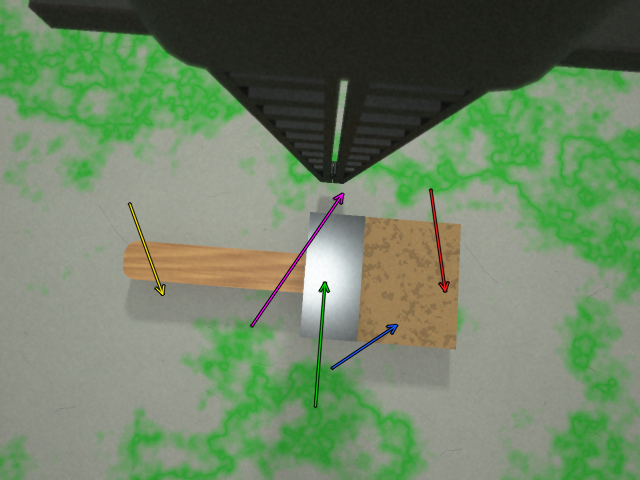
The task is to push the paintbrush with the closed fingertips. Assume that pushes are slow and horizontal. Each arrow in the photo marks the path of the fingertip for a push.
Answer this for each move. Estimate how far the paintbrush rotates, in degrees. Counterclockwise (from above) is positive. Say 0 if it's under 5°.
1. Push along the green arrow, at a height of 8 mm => 0
